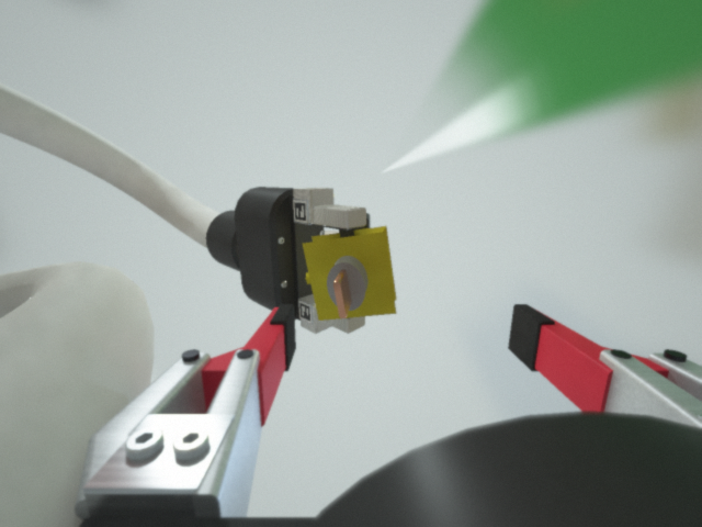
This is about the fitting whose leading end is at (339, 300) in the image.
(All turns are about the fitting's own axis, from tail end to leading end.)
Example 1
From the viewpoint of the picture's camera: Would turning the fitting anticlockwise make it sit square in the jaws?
no
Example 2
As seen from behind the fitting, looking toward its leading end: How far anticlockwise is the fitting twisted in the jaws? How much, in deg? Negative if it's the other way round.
-9.4
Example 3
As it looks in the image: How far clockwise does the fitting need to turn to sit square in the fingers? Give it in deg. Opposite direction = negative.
9.4
